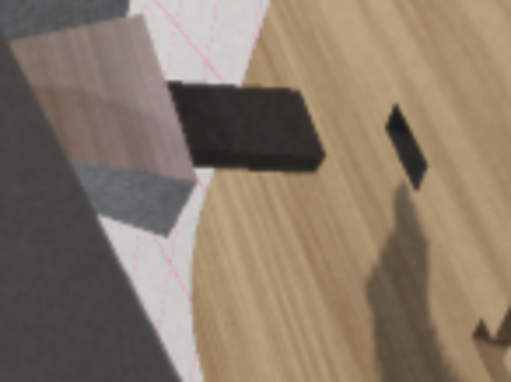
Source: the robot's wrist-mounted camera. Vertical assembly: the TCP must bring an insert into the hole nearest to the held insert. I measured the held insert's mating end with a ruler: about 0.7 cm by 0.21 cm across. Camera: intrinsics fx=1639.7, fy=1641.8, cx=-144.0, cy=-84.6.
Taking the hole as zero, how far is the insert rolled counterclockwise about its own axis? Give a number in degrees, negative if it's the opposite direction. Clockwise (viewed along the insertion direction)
-9

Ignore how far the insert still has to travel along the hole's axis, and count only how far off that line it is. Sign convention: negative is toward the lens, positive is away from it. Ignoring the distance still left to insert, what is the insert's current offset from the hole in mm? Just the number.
-1.4

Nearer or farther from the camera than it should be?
nearer

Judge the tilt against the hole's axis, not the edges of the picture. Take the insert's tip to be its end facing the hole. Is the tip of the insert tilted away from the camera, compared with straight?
Yes

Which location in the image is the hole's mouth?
(406, 146)

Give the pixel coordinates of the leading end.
(308, 131)

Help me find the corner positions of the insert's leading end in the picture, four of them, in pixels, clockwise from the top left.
(300, 89), (327, 157), (317, 174), (290, 106)

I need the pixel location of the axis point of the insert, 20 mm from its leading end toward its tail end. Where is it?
(68, 117)

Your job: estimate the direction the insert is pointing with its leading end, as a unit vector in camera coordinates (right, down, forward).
[0.97, 0.08, 0.22]

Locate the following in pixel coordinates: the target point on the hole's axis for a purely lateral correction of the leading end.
(300, 138)

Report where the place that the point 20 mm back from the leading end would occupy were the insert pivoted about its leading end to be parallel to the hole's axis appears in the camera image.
(60, 113)

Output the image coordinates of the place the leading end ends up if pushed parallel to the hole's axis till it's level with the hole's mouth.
(414, 138)
